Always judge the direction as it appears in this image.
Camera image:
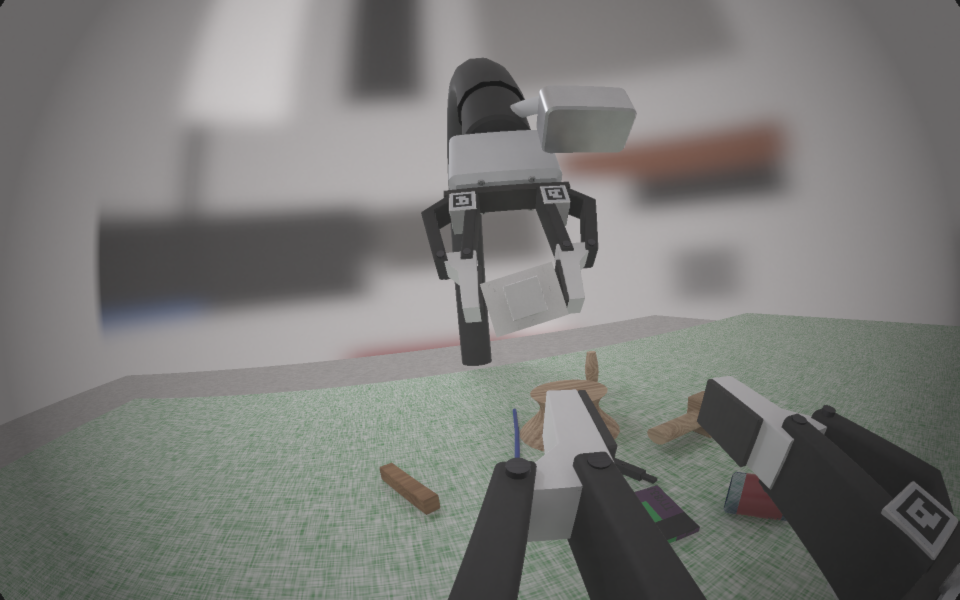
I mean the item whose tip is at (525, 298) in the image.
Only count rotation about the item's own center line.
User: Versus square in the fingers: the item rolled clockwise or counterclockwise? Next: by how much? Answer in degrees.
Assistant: 13° counterclockwise

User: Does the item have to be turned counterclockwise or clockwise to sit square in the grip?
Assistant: Clockwise
